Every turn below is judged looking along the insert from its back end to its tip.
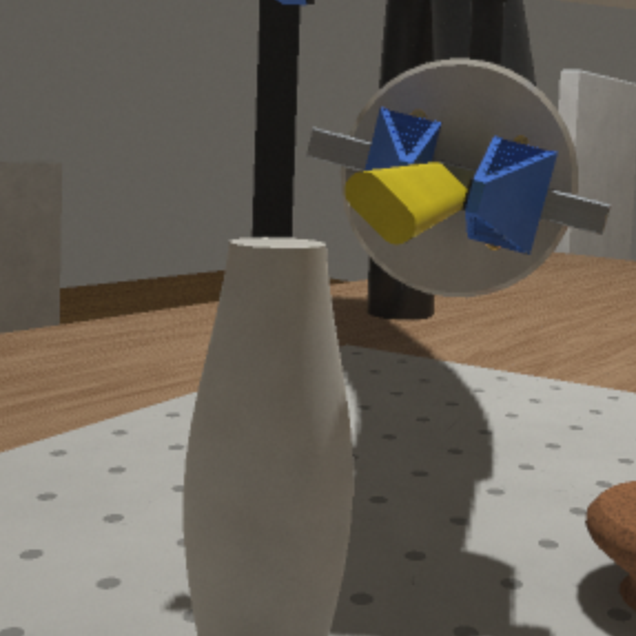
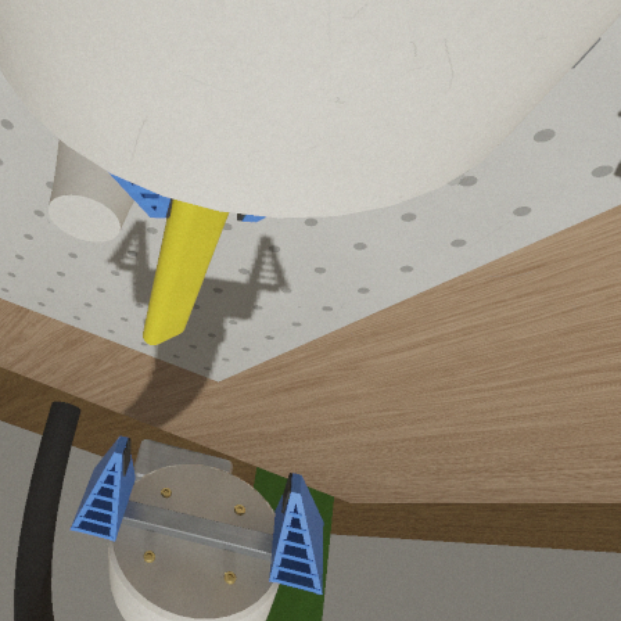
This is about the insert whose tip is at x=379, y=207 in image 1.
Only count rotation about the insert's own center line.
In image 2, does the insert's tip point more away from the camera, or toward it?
away
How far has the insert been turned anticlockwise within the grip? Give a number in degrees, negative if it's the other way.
30
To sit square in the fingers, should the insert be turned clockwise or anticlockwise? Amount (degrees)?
clockwise, 30°
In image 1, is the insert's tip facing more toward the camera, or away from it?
toward
